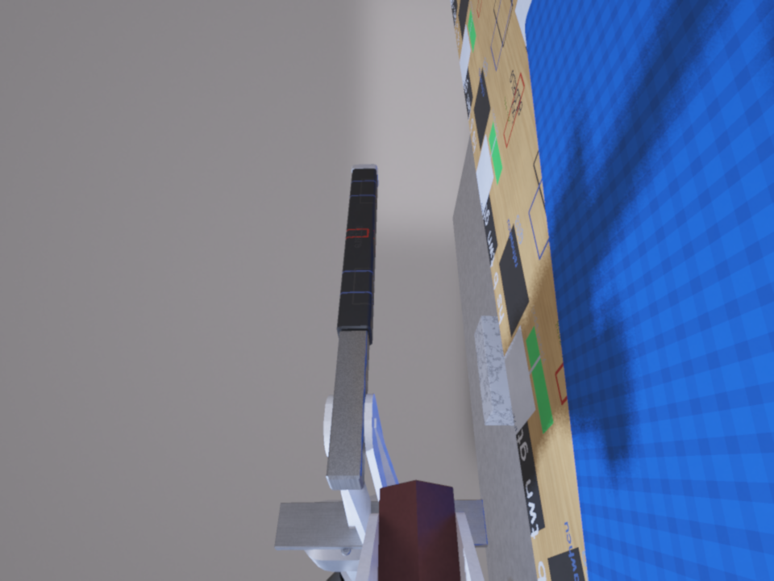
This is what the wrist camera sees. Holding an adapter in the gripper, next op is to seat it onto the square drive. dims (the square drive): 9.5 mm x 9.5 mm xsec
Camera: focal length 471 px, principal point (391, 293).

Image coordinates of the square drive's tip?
(345, 484)
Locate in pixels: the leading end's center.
(416, 494)
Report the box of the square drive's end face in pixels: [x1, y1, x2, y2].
[328, 479, 361, 490]
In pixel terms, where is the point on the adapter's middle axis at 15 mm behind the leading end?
(418, 557)
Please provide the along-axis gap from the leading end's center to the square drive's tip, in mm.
2.9 mm
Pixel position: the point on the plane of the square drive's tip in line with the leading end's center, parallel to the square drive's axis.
(415, 482)
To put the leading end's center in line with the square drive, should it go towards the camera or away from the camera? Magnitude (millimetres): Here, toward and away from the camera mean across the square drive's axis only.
away, 2.1 mm
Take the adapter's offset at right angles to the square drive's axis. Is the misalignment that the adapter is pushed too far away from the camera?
No
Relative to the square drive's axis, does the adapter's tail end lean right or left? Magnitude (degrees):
0 degrees
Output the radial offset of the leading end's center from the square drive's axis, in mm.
19.2 mm
